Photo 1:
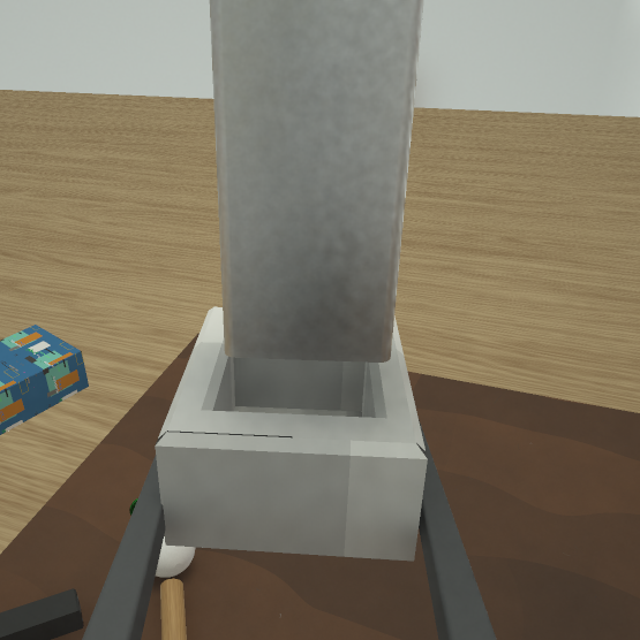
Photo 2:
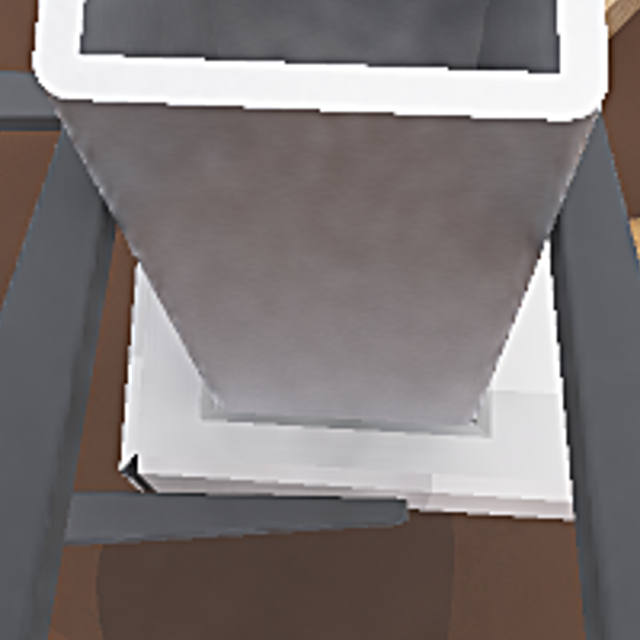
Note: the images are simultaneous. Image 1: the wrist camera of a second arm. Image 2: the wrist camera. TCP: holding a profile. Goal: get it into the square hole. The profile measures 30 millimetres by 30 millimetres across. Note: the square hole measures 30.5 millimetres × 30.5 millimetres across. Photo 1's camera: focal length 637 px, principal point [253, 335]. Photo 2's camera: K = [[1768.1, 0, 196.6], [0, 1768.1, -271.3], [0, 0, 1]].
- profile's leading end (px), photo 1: [308, 323]
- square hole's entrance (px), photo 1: [296, 368]
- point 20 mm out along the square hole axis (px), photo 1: [298, 277]
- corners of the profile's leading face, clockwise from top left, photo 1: [242, 291], [379, 294], [391, 363], [222, 357]
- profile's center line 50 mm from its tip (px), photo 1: [315, 48]
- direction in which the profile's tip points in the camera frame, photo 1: [0.02, 0.89, 0.46]
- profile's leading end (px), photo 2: [347, 281]
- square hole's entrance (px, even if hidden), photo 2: [348, 279]
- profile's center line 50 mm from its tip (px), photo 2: [341, 170]
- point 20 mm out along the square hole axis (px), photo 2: [348, 243]
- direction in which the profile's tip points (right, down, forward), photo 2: [0.09, 0.47, 0.88]
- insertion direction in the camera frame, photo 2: [0.08, 0.47, 0.88]
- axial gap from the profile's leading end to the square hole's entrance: 10 mm
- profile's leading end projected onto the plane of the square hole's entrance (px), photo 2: [347, 298]
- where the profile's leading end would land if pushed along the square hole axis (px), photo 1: [307, 368]
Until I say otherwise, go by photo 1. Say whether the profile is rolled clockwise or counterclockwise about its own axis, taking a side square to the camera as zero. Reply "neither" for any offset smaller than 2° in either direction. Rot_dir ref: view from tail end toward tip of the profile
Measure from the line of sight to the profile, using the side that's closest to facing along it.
neither
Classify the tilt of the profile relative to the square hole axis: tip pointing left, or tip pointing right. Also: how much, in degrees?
0°
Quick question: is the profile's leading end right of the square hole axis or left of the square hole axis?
right
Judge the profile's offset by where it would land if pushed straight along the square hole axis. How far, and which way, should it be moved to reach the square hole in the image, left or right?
2 mm left
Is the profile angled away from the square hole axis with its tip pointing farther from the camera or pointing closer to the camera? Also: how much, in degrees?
farther, 1°
